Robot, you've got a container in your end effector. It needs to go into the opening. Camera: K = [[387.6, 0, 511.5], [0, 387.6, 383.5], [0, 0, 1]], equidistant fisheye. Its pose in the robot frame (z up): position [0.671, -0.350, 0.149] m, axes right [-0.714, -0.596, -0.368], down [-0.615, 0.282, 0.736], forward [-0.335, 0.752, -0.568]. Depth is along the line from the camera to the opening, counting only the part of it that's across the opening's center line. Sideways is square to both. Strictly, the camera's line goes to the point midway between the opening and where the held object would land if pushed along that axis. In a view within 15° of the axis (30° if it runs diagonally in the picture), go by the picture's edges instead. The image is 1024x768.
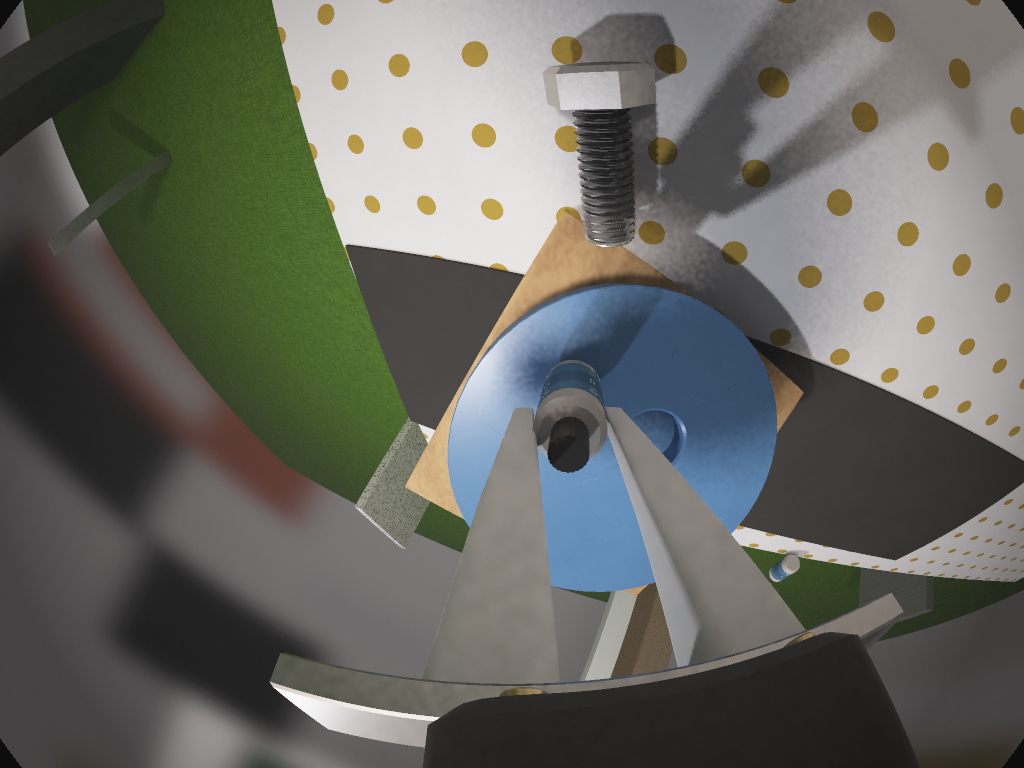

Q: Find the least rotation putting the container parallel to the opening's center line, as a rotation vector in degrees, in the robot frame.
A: [5, -2, -3]

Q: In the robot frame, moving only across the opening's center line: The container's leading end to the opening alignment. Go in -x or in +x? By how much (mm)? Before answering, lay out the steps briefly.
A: Move right ≈ 17.2 mm, along [-0.25, -0.79, -0.56]
Move away from the camera ≈ 40.2 mm, along [-0.95, 0.09, 0.31]
x: 17.2 × -0.25 + 40.2 × -0.95 = -42.5 mm
Answer: 42.5 mm -x

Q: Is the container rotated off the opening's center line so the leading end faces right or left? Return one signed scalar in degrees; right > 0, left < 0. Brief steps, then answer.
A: Leading end at (572, 385)
50 mm back along its center line: (569, 445)
If it were straight, that would be at (589, 439)
The difference has a component of 20.4 px left
At about 3.82 px/mm, that's 20.4 / 3.82 = 5.3 mm
Its back end leans asin(5.3 / 50) = 6° that way, so its leading end points right
Answer: 6

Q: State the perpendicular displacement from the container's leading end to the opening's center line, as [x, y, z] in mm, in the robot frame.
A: [-42.5, -10.1, 2.8]

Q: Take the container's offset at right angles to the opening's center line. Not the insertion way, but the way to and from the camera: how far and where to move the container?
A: 40.2 mm farther from the camera

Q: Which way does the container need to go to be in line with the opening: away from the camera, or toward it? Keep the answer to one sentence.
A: It needs to go away from the camera.

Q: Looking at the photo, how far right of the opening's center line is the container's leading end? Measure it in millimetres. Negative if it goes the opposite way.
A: -17.2
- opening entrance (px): (651, 444)
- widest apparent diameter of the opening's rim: 69 px
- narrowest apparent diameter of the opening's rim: 59 px
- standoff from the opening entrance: 2.6 mm
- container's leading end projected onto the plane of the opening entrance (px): (572, 383)
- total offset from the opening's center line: 43.7 mm
